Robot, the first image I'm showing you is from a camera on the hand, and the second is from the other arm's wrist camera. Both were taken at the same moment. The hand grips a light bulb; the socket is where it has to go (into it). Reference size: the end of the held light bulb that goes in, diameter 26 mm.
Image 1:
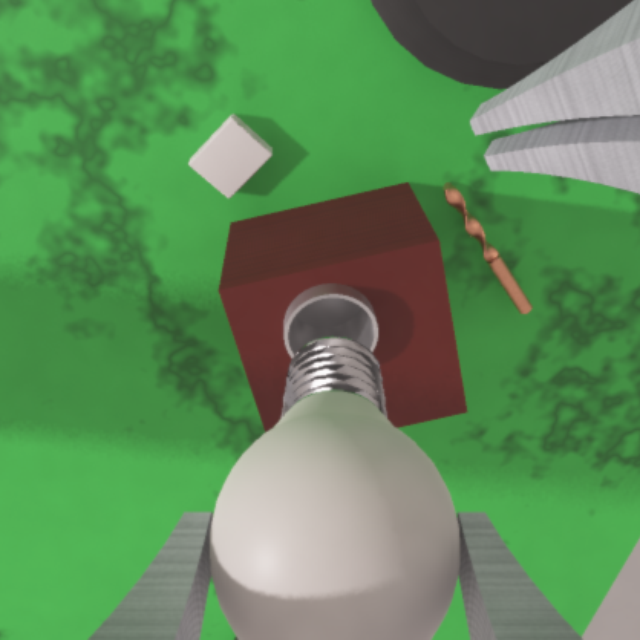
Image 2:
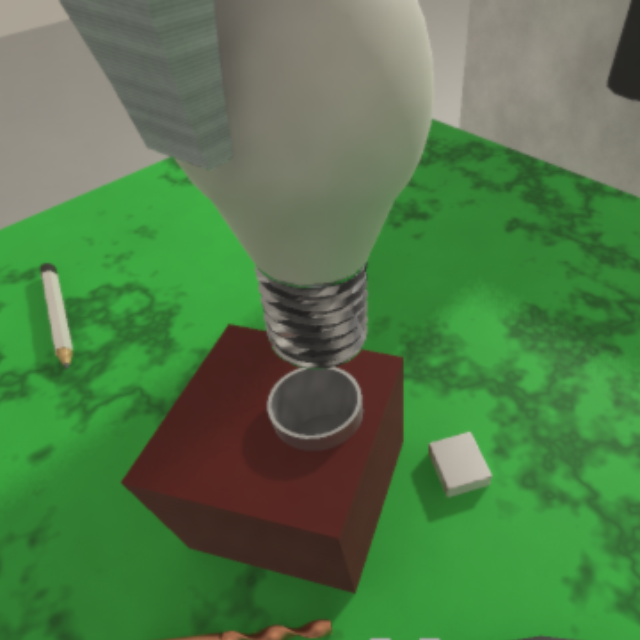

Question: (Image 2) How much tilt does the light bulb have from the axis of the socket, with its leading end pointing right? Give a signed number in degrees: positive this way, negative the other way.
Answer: -5

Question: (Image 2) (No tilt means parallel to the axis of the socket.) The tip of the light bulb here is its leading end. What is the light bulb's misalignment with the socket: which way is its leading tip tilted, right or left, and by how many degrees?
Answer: Left, 5 degrees

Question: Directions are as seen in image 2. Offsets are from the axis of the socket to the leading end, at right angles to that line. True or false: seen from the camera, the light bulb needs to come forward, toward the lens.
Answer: False

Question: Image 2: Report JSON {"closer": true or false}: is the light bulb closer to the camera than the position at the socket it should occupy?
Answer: {"closer": true}

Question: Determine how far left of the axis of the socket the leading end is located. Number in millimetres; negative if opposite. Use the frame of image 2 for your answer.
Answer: -5.1

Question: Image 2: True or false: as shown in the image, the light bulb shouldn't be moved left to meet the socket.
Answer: False

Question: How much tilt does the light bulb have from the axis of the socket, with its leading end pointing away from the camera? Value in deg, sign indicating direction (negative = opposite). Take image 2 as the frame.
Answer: -1
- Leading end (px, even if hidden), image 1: [334, 375]
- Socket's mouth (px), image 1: [331, 335]
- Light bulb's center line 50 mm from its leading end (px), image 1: [334, 516]
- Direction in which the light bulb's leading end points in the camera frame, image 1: [0.00, -0.35, 0.94]
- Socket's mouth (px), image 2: [314, 399]
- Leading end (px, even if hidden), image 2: [318, 337]
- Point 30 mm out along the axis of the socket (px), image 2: [296, 329]
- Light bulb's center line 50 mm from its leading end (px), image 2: [299, 127]
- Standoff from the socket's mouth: 28.4 mm
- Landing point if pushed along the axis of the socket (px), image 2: [332, 403]
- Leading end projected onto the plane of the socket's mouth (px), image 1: [327, 320]

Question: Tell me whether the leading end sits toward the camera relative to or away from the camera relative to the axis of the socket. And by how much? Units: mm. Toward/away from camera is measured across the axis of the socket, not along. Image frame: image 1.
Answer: Toward, 5.8 mm

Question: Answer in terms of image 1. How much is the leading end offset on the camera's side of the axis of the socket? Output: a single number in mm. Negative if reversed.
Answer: 5.8
